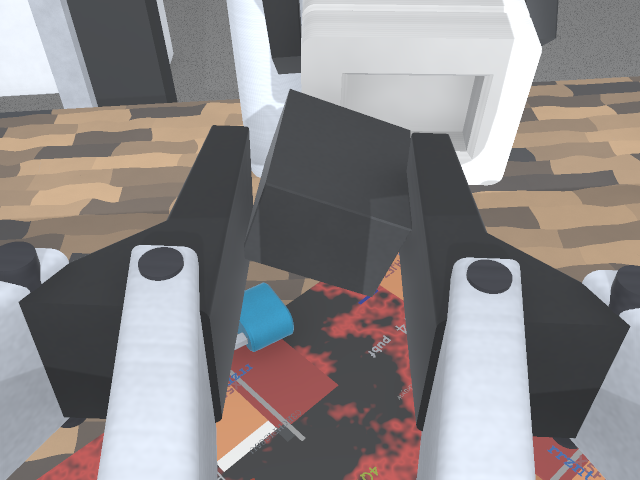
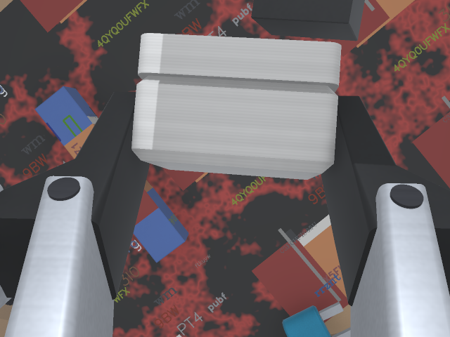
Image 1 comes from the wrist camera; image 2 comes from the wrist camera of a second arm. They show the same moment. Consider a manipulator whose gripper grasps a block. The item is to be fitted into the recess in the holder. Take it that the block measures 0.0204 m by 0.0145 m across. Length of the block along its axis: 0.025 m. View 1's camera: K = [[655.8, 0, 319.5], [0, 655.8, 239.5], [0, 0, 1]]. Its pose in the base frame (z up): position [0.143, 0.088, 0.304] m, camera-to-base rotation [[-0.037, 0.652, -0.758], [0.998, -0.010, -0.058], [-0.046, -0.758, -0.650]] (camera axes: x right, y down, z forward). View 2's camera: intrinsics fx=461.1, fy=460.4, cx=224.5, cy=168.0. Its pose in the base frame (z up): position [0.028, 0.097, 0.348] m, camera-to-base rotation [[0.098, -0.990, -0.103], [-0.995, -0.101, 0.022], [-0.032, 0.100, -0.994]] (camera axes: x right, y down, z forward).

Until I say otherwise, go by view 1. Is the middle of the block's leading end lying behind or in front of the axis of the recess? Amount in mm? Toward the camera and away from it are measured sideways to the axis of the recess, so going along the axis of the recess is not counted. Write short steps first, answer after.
View 1: leading end at [336, 144], recess at [411, 119]
View 2: leading end at [305, 30], recess at [242, 62]
Let g be the gap along the axis, d the offset away from view 1's camera, and s the offset to the right in view 1
s ≈ -13.0 mm
In view 1 it looks 2.2 mm out along the axis: 0.64 g + 0.76 d + 0.07 s = 2.2
In view 2 it looks 7.9 mm out along the axis: 0.96 g - 0.28 d + 0.02 s = 7.9
Solving: g = 7.8 mm, d = -2.5 mm
=> In front, 2.5 mm
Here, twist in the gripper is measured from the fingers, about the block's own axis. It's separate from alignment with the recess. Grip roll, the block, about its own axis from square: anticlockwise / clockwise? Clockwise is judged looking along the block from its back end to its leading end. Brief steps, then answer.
Across its leading end, its midline runs from [277, 124] to [393, 163]
Square in the fingers, that would run from [275, 140] to [397, 148]
So it's rolled about 17° clockwise
=> Clockwise
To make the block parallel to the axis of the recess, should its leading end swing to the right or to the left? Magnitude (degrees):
Left, 4°
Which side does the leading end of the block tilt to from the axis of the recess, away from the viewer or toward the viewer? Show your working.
Leading end at [336, 144]
20 mm back along its center line: [325, 222]
If it were straight, that would be at [337, 236]
The difference has a component of 13.4 px toward the viewer
At about 4.54 px/mm, that's 13.4 / 4.54 = 3.0 mm
Its back end leans asin(3.0 / 20) = 9° that way, so its leading end points away from the viewer
=> Away
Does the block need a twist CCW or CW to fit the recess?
It needs a 17° twist CCW.
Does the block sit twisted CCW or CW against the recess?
It sits twisted 17° CW.
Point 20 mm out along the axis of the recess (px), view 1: [422, 202]
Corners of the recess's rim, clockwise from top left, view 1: [348, 78], [485, 80], [467, 155], [344, 153]
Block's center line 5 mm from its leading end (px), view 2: [309, 6]
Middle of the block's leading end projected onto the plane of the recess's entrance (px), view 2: [303, 65]
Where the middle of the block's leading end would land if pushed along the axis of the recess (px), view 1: [335, 114]
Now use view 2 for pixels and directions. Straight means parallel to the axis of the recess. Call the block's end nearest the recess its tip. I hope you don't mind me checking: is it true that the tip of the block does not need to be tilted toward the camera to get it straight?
No
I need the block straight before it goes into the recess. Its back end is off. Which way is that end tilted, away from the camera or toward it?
Toward the camera.
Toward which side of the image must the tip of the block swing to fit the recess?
Right
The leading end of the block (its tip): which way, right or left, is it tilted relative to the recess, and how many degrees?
Left, 5°
